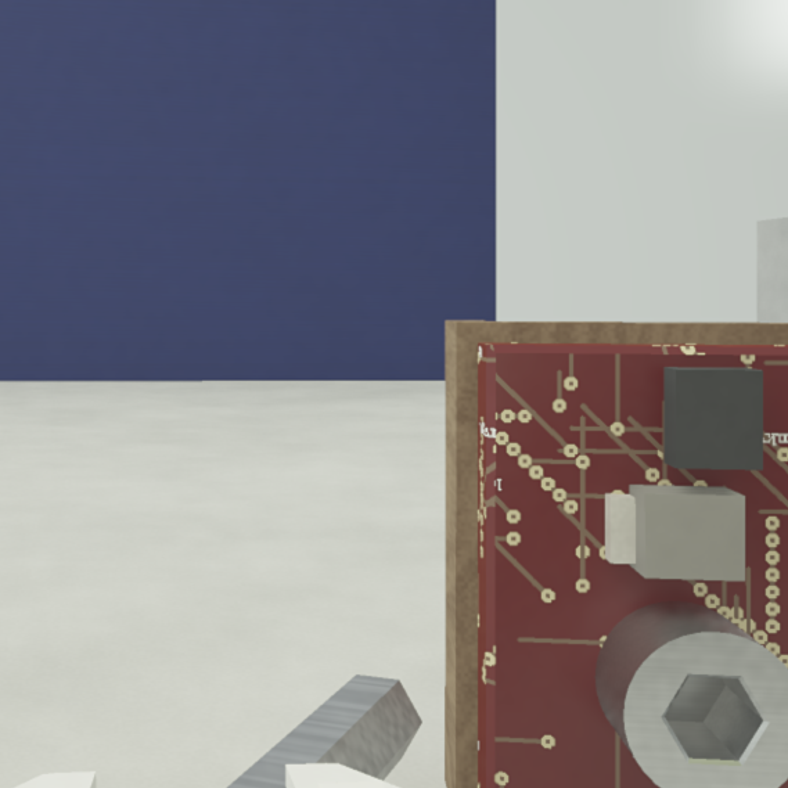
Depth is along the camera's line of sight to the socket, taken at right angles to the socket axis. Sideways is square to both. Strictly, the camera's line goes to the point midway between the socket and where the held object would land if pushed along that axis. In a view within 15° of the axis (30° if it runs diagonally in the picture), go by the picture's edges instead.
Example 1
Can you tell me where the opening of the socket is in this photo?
(715,719)
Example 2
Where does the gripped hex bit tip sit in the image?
(380,714)
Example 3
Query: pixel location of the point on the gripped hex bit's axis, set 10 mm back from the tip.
(348,747)
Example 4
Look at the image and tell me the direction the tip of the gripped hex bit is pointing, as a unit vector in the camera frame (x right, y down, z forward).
[0.46, 0.02, 0.89]
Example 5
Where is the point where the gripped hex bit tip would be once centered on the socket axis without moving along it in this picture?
(725,730)
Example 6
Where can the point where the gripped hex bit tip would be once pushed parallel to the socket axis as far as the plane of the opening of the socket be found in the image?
(379,704)
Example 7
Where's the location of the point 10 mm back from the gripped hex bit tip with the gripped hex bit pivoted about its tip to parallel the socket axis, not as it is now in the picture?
(386,753)
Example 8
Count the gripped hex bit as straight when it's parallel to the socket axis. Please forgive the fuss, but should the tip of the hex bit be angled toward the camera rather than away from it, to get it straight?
Yes
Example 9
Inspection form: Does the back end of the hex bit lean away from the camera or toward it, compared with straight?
The back end leans 10.8° toward the camera.
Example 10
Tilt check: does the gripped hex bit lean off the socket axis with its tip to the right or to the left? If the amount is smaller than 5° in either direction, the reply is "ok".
Right
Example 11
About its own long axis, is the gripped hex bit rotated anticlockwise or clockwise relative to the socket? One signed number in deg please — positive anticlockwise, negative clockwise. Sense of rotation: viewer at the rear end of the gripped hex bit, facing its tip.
2.0
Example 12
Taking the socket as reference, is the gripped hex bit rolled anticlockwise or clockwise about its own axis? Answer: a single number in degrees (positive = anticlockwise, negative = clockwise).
2.0
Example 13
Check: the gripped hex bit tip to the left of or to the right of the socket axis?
Left
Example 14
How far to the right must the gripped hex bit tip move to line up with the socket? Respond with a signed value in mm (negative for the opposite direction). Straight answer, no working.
29
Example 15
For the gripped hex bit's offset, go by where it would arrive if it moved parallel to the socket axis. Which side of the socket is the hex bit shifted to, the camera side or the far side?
The camera side, 16 mm.
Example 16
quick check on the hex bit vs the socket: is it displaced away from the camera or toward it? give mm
toward the camera, 16 mm
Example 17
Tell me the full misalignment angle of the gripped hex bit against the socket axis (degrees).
20.5°
